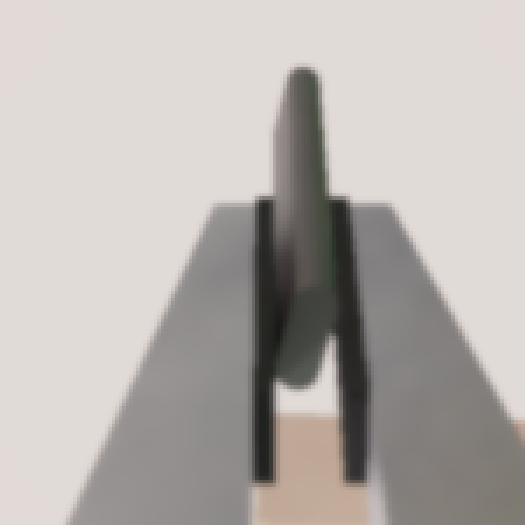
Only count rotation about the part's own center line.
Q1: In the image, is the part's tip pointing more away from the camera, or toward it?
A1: away
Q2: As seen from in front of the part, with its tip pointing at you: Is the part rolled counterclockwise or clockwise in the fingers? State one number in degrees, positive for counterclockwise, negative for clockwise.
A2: 13
